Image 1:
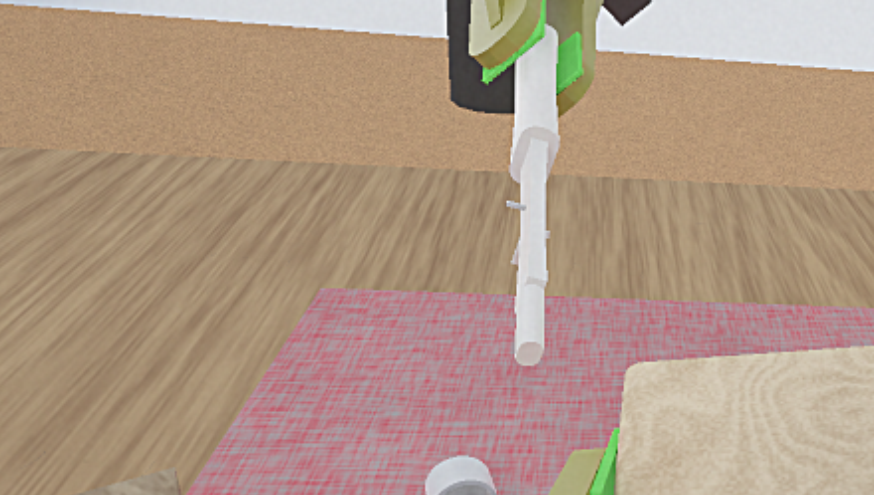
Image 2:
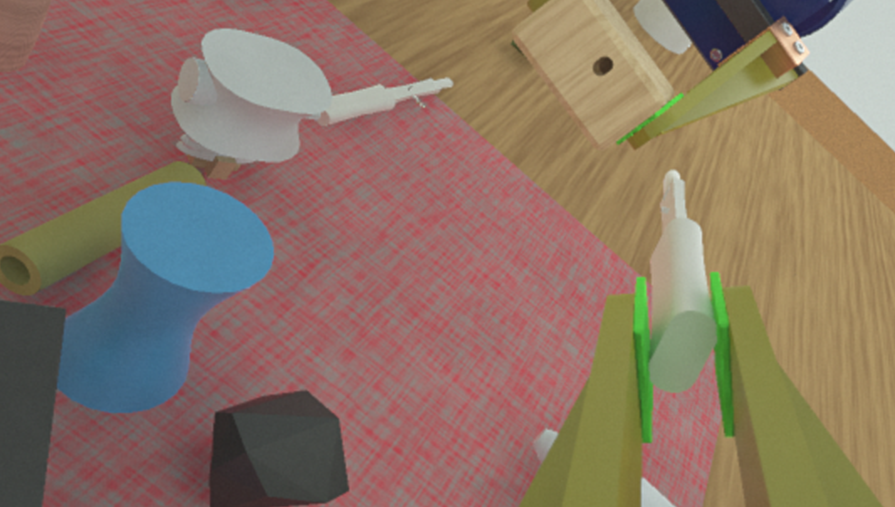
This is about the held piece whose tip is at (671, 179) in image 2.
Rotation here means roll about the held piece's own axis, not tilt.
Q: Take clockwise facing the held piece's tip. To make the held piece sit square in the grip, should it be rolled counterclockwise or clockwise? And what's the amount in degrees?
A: clockwise, 29°

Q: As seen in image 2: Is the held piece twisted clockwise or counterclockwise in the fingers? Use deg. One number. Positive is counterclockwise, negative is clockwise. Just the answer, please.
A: -29

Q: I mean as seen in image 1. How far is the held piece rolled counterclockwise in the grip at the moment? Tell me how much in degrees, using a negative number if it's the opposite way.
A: 29

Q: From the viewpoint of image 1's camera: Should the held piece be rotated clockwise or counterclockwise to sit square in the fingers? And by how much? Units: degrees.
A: clockwise, 29°
